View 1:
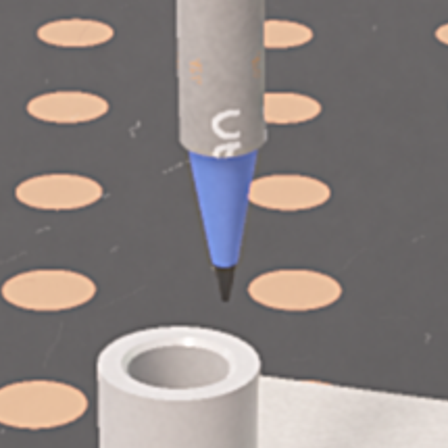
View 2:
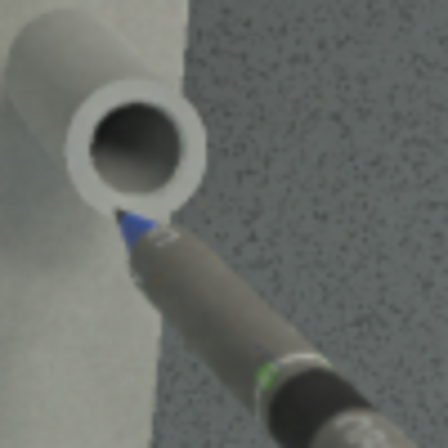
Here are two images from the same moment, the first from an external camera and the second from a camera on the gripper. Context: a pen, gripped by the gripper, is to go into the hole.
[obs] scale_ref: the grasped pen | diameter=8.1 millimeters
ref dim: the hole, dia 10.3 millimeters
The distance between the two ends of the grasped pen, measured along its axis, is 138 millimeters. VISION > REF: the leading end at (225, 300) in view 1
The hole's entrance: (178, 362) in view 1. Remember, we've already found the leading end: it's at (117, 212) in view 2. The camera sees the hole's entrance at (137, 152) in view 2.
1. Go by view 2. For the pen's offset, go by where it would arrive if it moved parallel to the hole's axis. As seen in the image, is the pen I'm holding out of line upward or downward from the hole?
downward

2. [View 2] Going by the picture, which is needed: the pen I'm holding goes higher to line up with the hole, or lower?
higher

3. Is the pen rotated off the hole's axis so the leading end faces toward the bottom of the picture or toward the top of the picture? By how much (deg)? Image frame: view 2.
down, 3 degrees

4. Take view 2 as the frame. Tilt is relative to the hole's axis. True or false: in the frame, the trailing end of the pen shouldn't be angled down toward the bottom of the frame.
False

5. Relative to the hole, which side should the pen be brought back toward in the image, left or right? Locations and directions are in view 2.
Right

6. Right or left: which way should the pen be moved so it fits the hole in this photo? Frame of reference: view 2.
right

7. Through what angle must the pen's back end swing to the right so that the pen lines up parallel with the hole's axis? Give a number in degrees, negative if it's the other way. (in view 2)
-1

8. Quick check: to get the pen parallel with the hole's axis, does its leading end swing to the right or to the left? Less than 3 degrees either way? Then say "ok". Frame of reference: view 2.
ok

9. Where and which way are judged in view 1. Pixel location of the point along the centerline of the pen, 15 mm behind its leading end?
(223, 163)

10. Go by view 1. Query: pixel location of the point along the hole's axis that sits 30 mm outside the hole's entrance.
(176, 75)

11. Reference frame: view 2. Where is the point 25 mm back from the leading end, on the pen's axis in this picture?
(190, 287)

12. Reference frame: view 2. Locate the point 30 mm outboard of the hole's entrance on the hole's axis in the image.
(226, 252)

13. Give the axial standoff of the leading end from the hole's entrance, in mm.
4.9 mm

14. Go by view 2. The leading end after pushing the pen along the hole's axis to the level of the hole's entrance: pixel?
(105, 196)

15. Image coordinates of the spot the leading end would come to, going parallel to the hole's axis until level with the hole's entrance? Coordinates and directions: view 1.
(225, 344)
